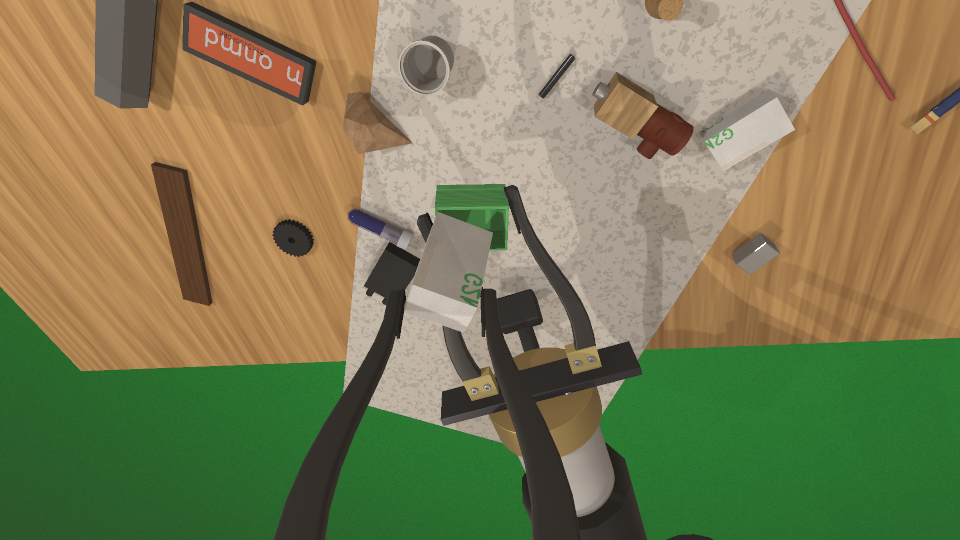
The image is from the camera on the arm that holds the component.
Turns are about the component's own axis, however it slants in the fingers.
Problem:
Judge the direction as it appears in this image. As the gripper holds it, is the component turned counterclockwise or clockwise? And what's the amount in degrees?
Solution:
Clockwise, 20 degrees

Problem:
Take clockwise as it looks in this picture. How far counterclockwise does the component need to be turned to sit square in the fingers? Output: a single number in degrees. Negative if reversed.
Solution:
+20
